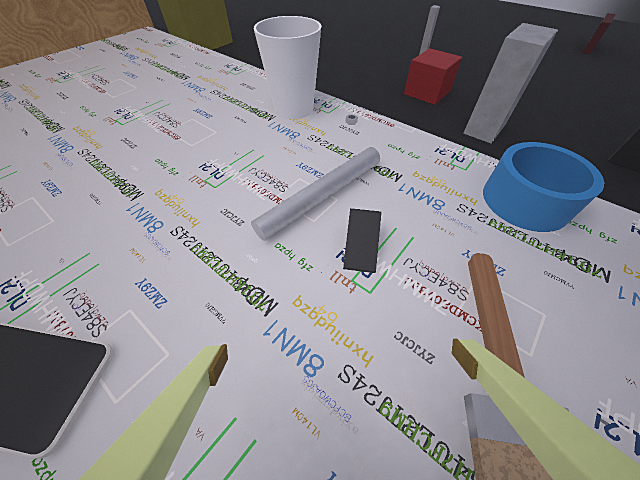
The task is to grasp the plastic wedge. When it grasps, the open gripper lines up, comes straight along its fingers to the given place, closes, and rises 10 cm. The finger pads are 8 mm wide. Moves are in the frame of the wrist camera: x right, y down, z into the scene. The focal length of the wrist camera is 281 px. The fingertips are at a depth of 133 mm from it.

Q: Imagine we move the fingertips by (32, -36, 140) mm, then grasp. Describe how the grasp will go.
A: It slips out as the fingers close.

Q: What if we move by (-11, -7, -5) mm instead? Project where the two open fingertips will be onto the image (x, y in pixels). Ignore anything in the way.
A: (199, 341) and (432, 335)

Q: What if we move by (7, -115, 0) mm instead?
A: (242, 107) and (466, 104)

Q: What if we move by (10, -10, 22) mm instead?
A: (259, 317) and (451, 313)

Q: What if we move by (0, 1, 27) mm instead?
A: (243, 333) and (429, 328)
